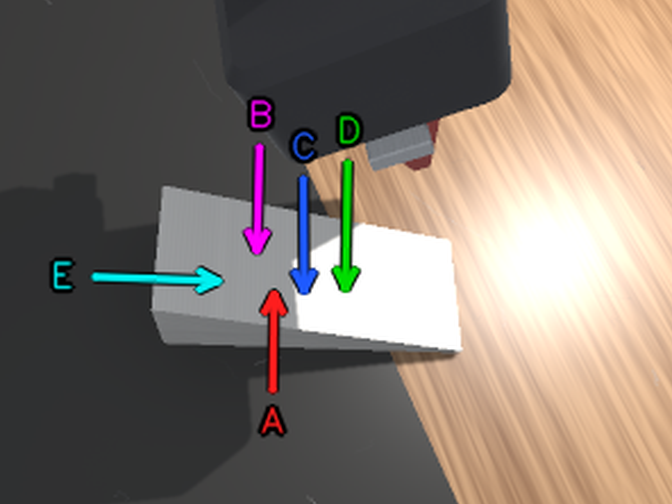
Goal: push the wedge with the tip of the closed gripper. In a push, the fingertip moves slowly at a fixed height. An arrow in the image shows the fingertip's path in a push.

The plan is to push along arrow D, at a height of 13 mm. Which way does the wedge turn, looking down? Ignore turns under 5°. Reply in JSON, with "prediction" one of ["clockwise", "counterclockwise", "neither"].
{"prediction": "clockwise"}
